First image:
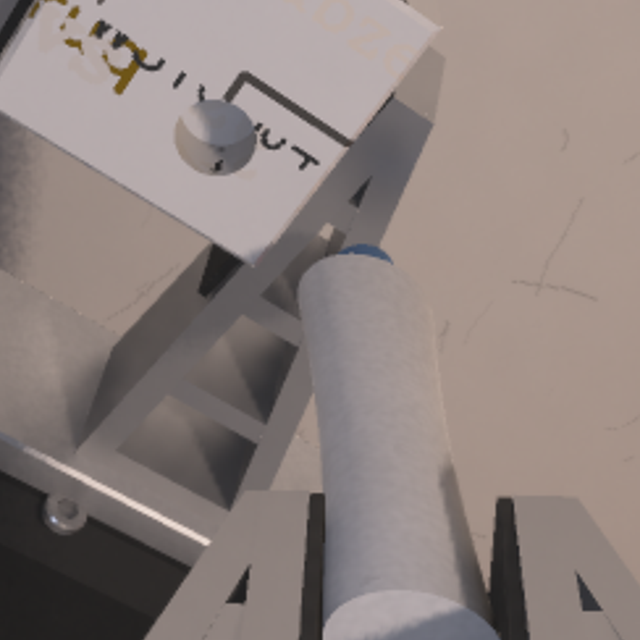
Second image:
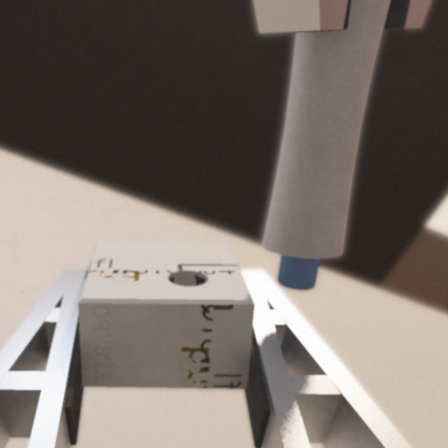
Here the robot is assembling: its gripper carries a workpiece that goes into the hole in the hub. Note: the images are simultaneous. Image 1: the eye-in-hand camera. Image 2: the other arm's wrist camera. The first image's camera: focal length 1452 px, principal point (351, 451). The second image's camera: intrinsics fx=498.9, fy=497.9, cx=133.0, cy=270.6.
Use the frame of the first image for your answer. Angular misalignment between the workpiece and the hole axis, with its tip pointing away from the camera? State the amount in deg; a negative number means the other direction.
0

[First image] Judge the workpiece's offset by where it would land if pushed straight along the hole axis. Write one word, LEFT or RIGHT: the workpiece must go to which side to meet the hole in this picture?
LEFT

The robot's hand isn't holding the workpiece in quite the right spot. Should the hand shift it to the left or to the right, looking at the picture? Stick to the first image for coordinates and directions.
It should shift it to the left.

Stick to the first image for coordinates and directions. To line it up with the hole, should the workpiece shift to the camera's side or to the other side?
the camera's side

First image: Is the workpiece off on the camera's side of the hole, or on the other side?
the other side

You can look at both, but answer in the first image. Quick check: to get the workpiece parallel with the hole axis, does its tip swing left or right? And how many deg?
3 degrees right

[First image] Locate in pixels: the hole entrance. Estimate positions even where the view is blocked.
(215, 138)

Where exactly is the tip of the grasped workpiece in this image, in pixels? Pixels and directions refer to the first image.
(360, 272)

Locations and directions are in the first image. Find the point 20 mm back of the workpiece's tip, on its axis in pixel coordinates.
(379, 404)

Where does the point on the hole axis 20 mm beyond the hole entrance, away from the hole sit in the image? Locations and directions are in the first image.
(198, 259)

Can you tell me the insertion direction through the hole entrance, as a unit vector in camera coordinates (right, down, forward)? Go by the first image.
[-0.01, -0.60, 0.80]

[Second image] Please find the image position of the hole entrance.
(188, 278)

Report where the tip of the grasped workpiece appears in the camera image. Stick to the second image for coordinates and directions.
(295, 283)

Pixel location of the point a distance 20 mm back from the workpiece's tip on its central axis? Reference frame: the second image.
(317, 156)

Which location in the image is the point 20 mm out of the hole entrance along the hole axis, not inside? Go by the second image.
(193, 157)

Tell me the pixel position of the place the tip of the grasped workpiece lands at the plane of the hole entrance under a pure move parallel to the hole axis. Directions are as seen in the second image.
(295, 286)

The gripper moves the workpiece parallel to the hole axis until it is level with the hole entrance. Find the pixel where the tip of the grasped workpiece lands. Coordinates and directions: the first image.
(360, 269)

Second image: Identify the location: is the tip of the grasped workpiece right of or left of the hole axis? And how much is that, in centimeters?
1.72 cm right

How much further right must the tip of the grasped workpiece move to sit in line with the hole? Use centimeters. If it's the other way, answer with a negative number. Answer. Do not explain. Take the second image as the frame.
-1.72
